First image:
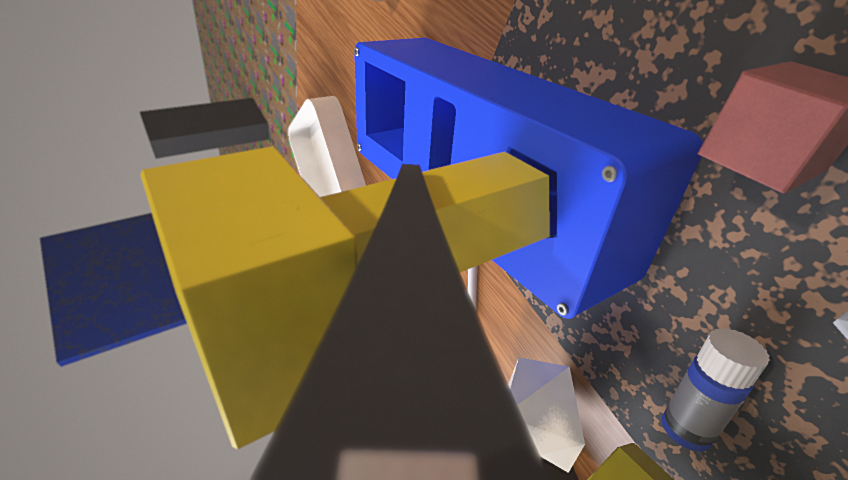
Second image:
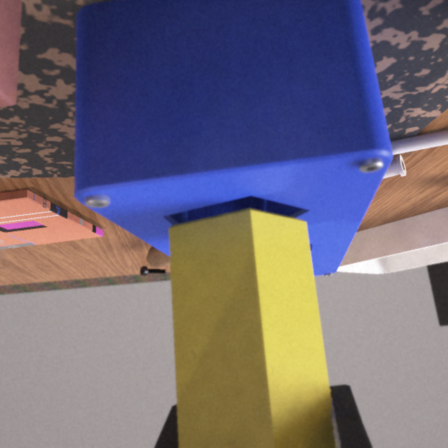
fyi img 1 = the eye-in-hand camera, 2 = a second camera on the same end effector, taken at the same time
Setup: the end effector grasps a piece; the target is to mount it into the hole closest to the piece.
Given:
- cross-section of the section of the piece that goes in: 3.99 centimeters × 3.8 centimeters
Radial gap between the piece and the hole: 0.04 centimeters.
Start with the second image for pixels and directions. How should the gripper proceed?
It's lined up and straight, so guide it straight in.
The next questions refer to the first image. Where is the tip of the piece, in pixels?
[518, 199]
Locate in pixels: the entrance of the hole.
[522, 198]
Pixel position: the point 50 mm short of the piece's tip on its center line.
[420, 231]
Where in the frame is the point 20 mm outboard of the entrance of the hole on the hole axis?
[487, 209]
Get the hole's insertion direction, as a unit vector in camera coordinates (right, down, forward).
[0.83, -0.29, 0.47]
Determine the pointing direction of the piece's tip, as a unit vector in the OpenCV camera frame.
[0.83, -0.28, 0.48]
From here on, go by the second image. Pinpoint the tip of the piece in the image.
[236, 228]
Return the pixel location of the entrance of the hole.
[235, 220]
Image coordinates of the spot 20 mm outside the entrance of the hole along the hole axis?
[242, 286]
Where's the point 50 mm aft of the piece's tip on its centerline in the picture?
[252, 409]
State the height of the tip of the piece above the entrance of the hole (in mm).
2.6 mm
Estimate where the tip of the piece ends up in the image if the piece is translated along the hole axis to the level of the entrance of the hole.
[235, 219]
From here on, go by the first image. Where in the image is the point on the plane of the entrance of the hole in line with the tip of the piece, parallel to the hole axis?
[523, 198]
